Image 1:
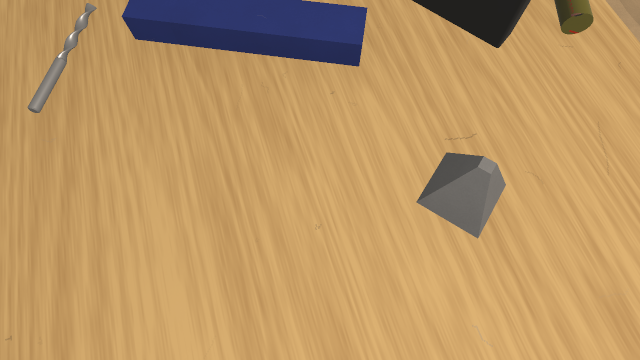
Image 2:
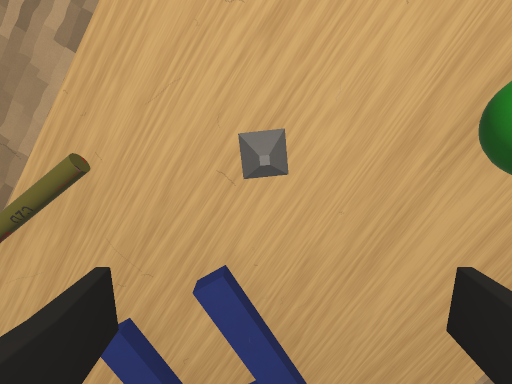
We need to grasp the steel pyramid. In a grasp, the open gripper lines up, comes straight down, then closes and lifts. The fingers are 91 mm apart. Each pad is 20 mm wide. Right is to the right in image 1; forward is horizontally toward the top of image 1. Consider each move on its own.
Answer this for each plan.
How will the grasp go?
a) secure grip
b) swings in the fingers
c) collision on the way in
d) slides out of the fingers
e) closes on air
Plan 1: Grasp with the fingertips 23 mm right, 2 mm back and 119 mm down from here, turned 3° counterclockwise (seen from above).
a
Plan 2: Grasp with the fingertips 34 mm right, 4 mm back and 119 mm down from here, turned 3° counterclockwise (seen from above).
a
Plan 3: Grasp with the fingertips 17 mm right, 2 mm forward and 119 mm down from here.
a
